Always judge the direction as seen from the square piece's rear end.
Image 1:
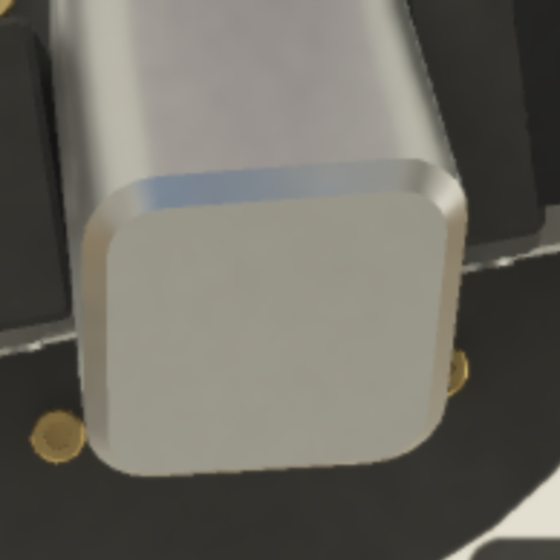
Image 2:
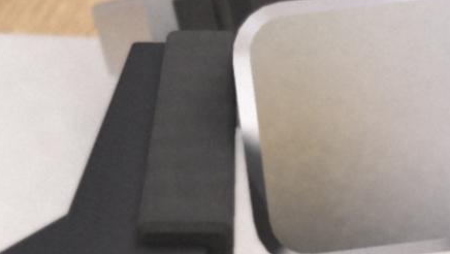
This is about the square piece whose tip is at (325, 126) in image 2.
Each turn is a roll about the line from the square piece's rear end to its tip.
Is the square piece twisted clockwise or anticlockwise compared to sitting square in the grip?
Anticlockwise
